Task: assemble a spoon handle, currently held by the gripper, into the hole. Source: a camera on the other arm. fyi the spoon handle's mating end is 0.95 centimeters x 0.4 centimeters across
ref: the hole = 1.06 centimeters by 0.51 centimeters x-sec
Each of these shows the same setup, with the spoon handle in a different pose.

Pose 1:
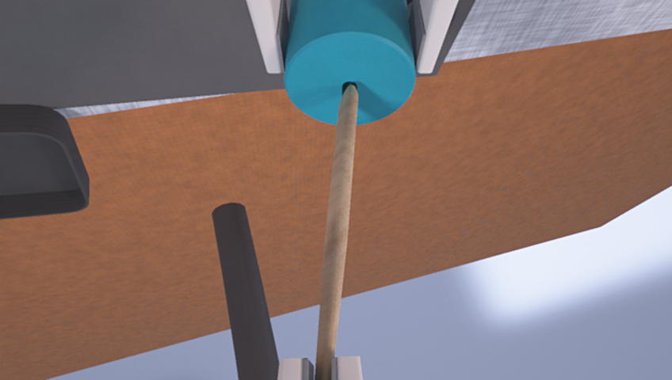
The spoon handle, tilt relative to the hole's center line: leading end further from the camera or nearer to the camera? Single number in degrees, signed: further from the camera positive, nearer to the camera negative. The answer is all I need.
0
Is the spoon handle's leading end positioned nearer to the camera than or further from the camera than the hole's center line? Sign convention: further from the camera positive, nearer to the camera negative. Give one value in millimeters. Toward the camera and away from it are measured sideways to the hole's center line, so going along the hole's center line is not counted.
-2.2
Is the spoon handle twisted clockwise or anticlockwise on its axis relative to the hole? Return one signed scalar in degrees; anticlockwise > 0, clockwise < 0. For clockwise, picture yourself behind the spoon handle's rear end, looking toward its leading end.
-23
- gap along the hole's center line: 1.3 mm

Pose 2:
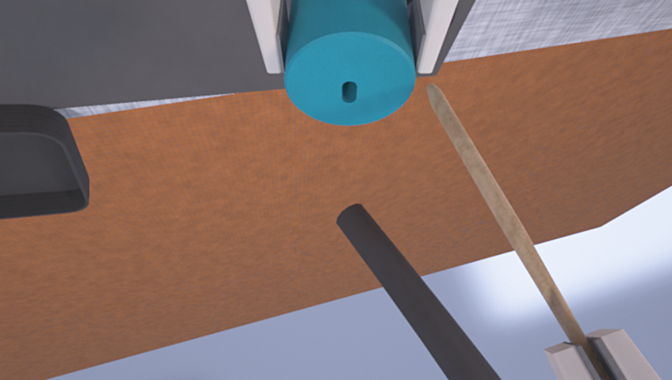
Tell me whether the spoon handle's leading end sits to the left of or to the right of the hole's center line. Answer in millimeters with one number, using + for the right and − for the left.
+26.7
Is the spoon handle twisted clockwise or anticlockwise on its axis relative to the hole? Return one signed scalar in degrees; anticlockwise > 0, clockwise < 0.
+19
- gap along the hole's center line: 0.7 mm

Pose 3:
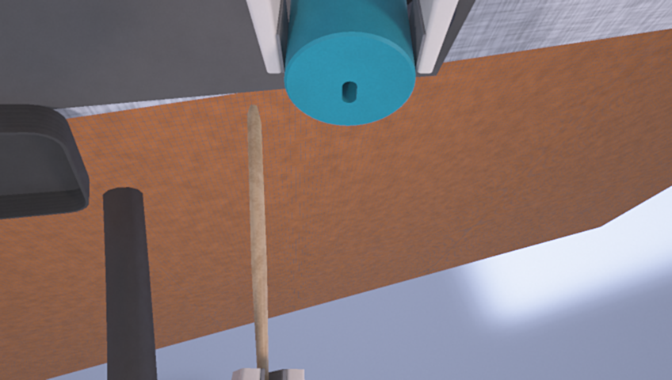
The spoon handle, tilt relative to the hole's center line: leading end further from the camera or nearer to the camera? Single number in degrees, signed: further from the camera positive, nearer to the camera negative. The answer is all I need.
-12
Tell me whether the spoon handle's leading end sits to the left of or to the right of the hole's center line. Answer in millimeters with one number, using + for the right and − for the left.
-31.7
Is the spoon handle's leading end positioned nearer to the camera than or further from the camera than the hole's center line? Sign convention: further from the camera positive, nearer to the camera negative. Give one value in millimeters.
+7.0
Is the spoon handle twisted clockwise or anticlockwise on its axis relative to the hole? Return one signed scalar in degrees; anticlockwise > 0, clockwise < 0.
-4
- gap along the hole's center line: 4.2 mm

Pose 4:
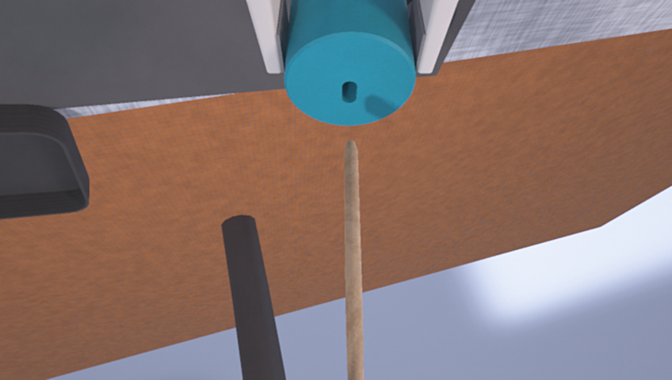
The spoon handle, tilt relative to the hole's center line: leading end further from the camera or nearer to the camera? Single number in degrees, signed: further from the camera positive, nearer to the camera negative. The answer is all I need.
0
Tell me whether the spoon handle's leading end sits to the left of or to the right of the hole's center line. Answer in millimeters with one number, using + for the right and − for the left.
0.0
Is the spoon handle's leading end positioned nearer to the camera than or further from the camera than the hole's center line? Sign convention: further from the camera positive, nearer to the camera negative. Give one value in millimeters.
0.0
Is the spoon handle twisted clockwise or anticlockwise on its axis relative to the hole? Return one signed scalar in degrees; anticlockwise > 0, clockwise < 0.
0
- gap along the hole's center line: 21.4 mm

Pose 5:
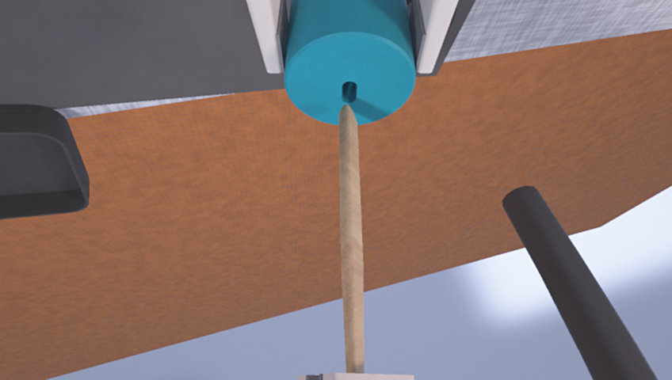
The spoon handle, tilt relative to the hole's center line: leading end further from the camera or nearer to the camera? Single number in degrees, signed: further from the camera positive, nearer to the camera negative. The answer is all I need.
+1
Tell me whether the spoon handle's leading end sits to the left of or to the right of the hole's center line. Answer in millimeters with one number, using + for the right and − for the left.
-0.6
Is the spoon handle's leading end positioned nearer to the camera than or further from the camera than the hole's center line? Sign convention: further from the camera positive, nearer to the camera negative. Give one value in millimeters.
+4.3
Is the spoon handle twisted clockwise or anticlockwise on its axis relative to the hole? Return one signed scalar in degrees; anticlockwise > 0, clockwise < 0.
+25
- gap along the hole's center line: 3.8 mm

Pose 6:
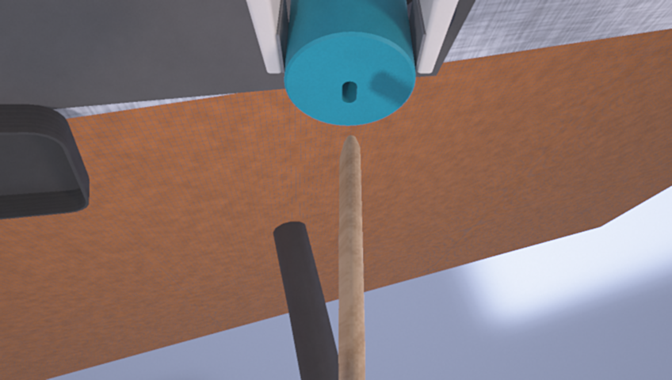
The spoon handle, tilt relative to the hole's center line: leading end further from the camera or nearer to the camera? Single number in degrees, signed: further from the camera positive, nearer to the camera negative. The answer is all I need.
0
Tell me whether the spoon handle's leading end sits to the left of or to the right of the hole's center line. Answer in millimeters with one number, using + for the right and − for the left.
-0.3
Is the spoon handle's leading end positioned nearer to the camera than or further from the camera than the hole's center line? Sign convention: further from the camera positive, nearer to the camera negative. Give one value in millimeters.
-12.4
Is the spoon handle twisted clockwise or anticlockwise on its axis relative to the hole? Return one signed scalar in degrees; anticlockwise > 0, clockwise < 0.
-15
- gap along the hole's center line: 28.5 mm

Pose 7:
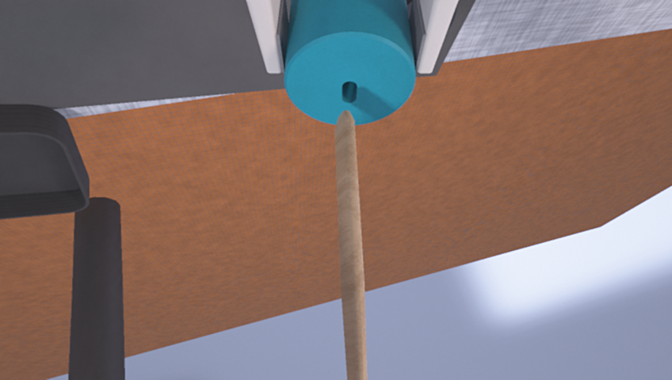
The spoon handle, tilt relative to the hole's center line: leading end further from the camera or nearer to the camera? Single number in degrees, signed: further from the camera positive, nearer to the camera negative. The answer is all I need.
-5
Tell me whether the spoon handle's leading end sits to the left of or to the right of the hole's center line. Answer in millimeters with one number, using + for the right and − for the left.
-1.9
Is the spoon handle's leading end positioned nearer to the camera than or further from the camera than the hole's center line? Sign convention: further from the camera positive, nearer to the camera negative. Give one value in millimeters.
-2.3
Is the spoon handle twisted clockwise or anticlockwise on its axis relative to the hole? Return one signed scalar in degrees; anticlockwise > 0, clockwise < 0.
-22
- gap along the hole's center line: 11.4 mm

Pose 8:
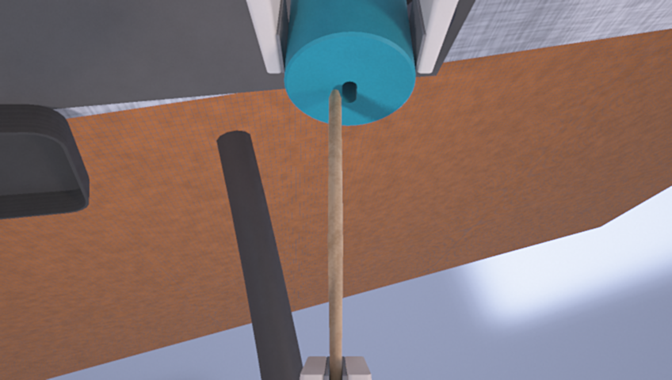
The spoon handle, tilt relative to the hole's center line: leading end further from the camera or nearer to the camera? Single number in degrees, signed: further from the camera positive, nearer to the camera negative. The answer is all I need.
0
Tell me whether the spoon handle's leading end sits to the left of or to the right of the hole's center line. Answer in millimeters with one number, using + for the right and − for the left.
-4.8
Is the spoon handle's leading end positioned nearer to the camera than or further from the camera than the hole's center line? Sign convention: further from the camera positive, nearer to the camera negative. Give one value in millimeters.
-0.4
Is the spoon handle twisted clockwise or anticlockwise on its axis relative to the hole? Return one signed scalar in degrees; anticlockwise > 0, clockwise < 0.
0
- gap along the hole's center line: 1.5 mm
